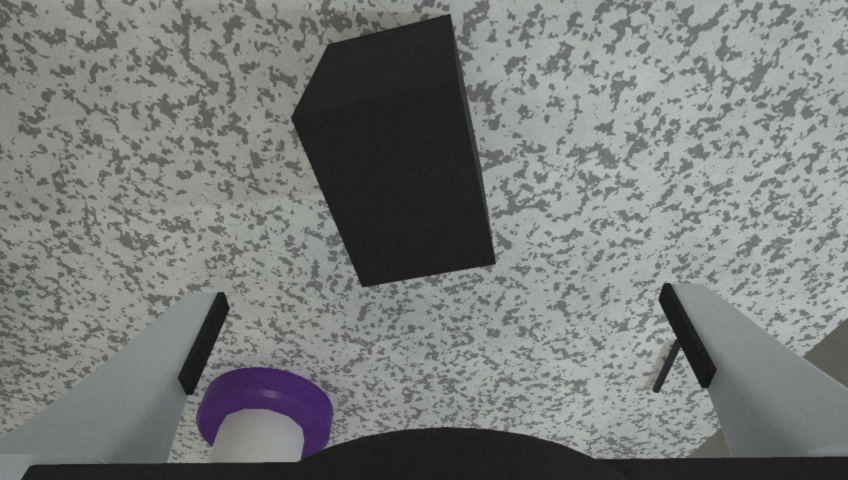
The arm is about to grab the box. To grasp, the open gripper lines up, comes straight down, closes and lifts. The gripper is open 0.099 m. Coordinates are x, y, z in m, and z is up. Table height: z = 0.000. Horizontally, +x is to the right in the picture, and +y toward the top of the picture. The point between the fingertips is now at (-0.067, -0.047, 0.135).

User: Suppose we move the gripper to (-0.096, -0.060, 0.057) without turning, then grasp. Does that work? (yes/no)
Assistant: yes
